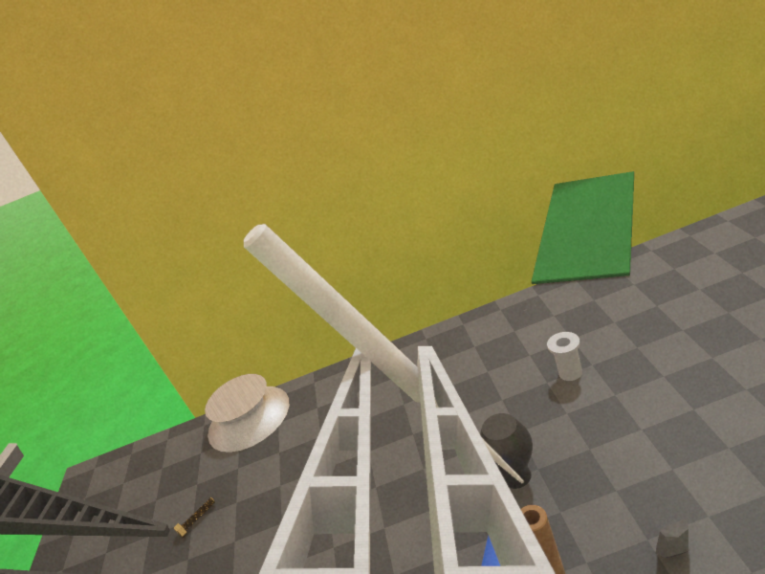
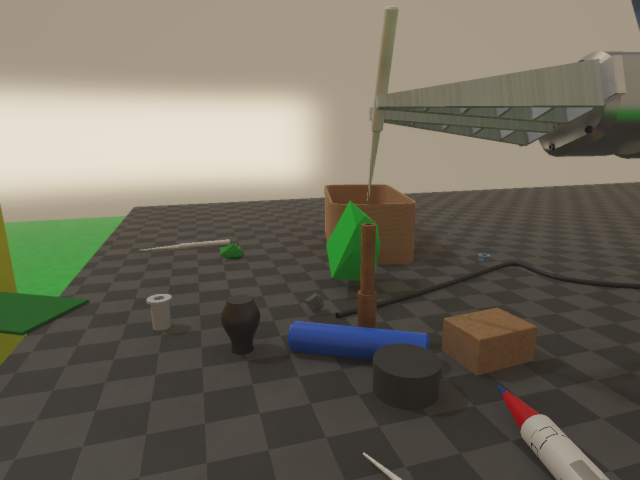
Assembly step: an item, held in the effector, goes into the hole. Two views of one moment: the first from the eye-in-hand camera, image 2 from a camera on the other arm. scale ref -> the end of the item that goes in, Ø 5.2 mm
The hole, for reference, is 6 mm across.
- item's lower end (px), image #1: [522, 481]
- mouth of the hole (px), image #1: [531, 517]
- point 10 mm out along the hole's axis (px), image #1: [524, 498]
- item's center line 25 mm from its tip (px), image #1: [477, 440]
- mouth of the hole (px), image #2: [368, 224]
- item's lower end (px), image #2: [367, 200]
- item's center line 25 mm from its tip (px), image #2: [371, 167]
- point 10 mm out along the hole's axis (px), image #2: [369, 210]
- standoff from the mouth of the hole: 17 mm
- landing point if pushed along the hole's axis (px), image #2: [367, 224]
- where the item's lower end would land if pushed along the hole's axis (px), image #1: [533, 514]

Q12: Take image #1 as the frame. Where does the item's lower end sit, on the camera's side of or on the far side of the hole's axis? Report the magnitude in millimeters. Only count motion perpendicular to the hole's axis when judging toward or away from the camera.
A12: 1 mm to the far side

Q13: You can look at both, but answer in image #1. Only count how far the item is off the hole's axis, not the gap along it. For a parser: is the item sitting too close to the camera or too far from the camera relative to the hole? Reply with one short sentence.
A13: It is too far from the camera.

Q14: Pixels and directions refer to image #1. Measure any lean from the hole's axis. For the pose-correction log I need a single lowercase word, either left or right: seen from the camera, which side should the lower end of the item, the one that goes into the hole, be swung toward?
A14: left

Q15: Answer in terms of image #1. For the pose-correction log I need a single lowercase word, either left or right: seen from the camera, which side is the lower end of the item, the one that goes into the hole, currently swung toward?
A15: right

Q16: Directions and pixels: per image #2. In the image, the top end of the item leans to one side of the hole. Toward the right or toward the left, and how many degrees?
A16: Toward the right, 5°
